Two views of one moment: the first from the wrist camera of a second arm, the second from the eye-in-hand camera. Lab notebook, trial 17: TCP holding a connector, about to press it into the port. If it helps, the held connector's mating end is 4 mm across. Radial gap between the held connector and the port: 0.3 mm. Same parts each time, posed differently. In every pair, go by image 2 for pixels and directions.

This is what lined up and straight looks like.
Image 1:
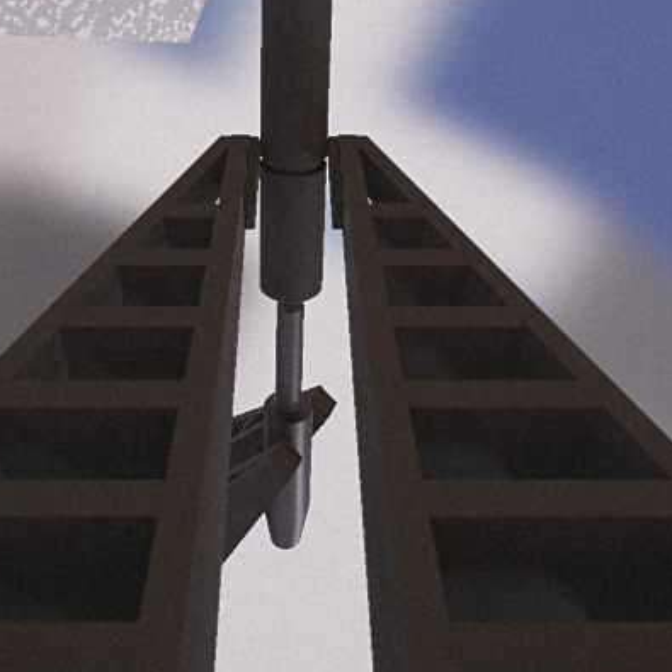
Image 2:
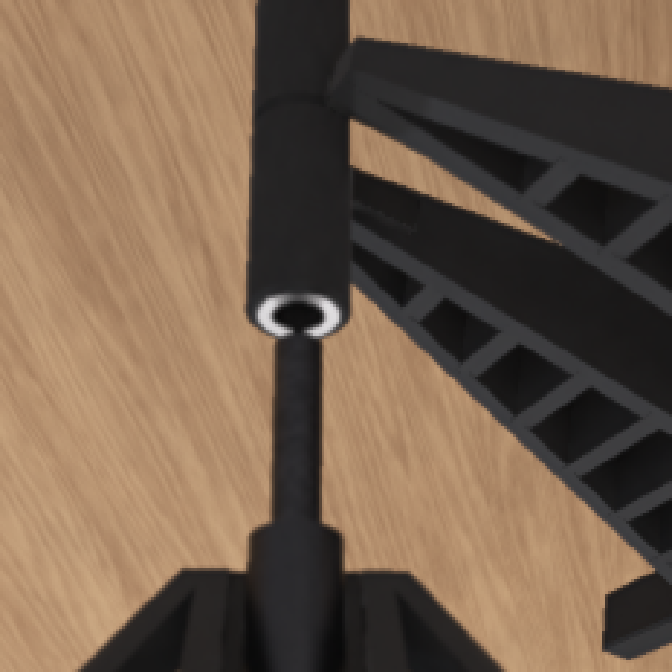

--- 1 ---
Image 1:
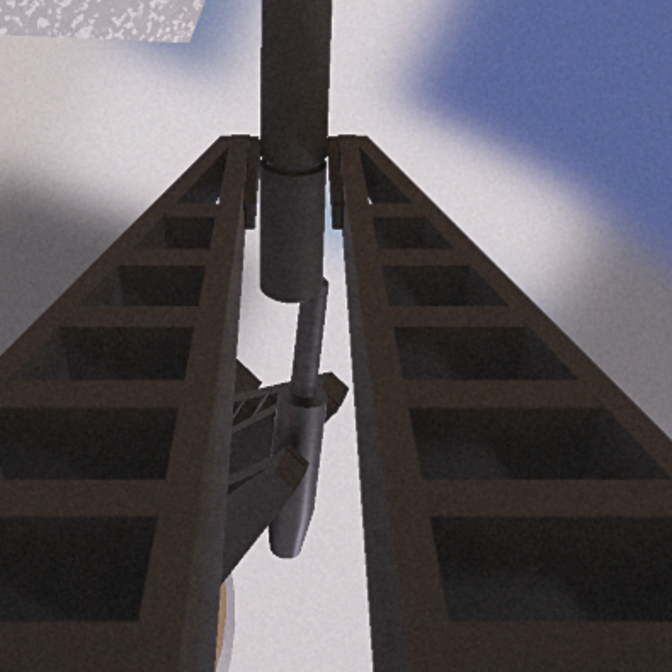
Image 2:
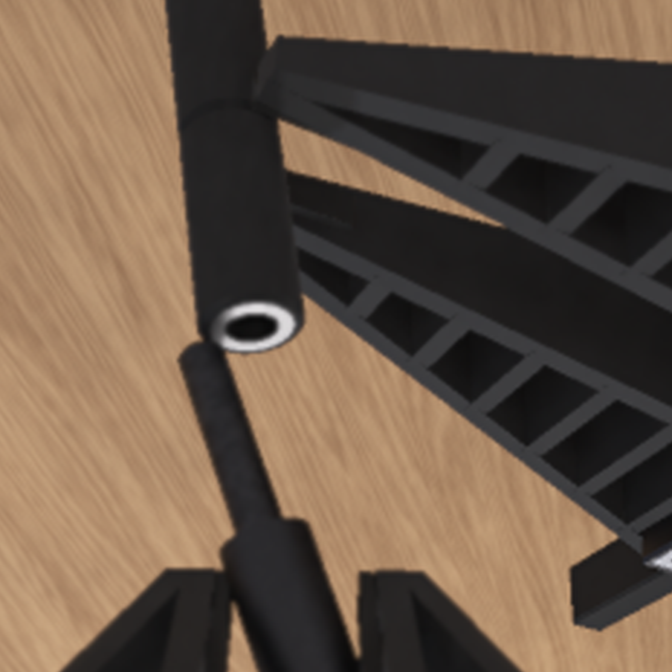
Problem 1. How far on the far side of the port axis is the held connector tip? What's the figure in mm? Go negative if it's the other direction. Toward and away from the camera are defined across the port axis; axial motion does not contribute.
2
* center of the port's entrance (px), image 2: (252,327)
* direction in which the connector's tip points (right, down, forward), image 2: [-0.32, -0.86, 0.40]

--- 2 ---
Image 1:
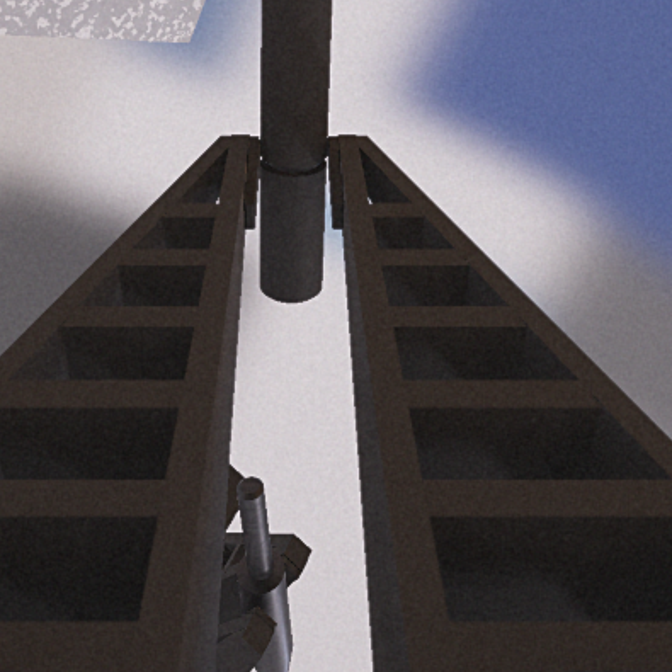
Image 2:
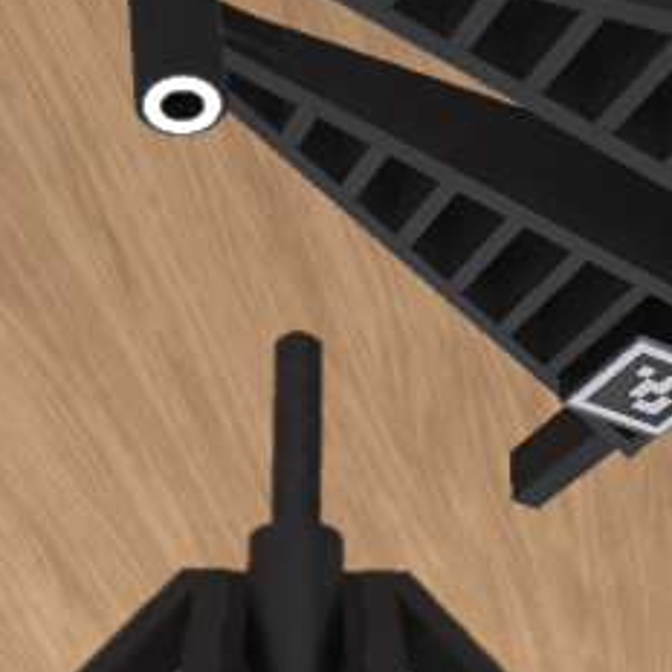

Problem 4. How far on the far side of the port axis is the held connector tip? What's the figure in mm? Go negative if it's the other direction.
-2
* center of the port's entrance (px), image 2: (182,105)
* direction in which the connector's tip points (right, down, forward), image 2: [0.00, -0.90, 0.44]

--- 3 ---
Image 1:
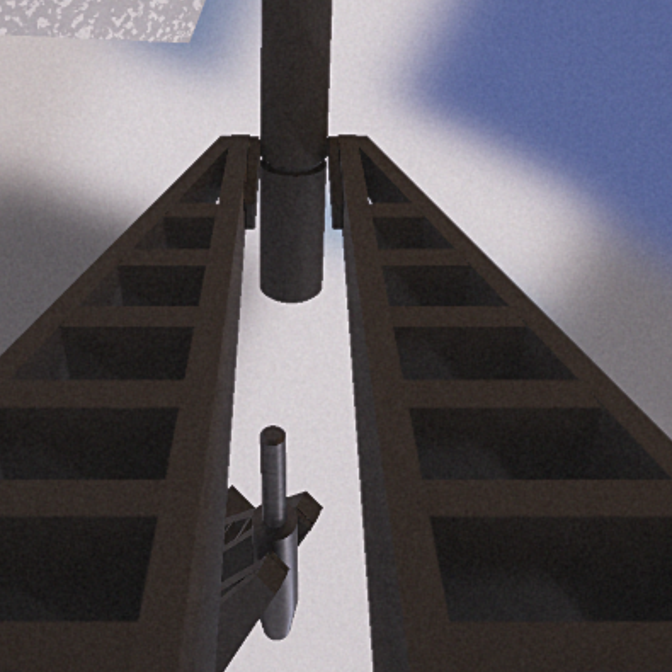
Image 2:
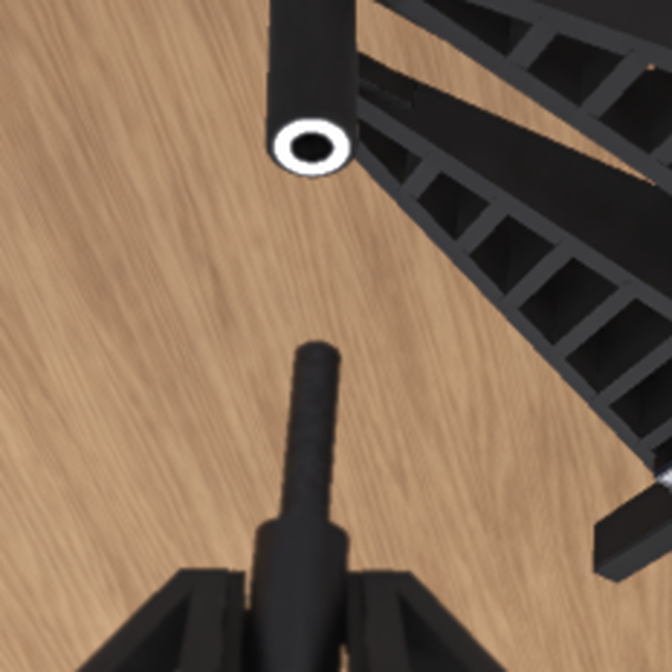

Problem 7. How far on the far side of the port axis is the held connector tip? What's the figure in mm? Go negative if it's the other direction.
-2
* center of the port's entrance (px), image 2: (311,147)
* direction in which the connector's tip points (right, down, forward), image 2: [0.06, -0.86, 0.51]

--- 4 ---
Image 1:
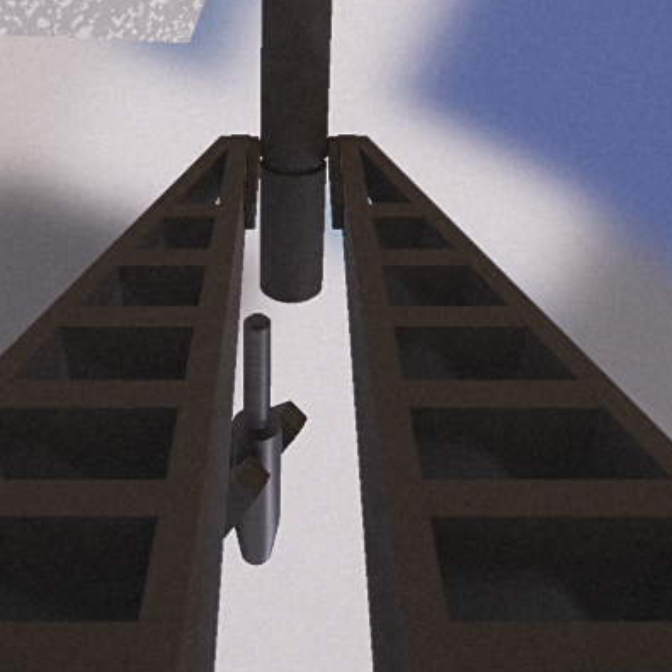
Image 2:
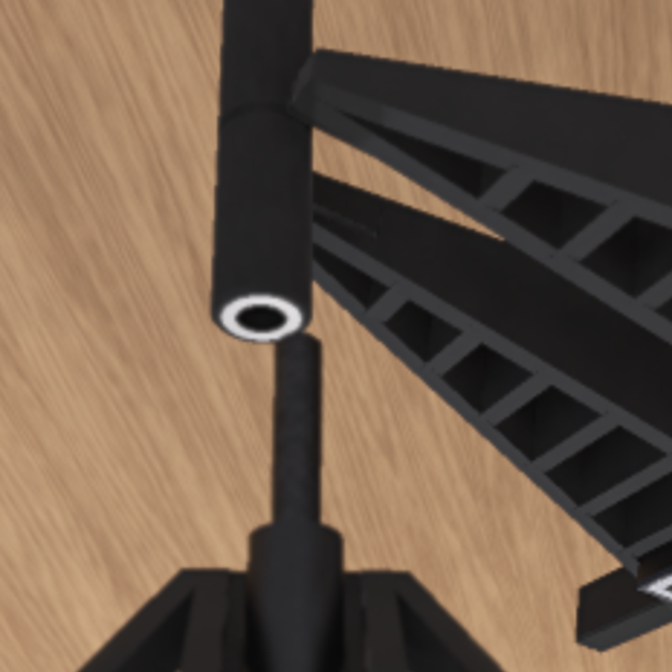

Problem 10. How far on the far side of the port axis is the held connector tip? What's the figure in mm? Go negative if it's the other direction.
-4
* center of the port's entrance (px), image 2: (261,318)
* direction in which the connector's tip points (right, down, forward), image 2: [0.00, -0.90, 0.44]

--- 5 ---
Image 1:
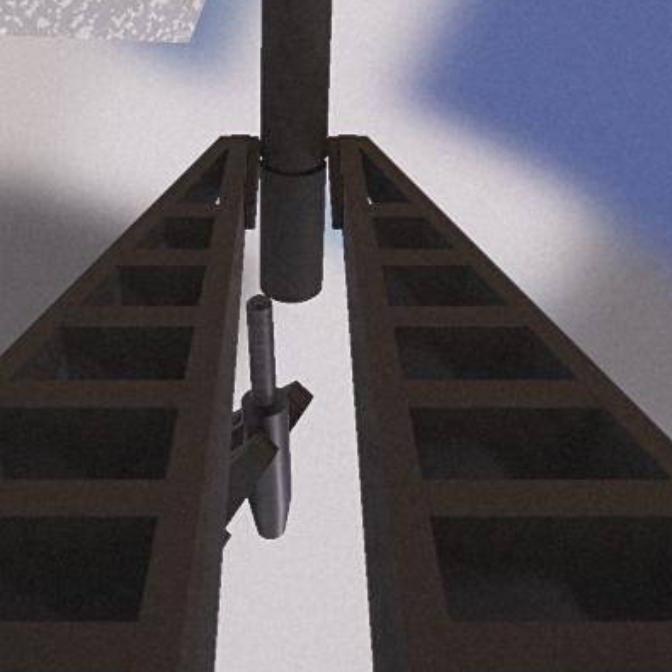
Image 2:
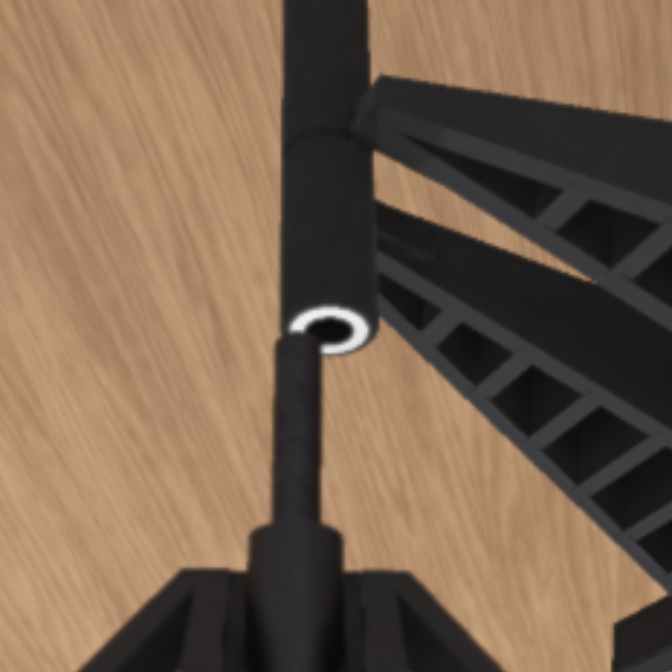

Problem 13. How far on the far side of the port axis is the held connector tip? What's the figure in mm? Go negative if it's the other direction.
-7
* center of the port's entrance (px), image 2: (329,330)
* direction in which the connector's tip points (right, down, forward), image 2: [0.00, -0.90, 0.44]
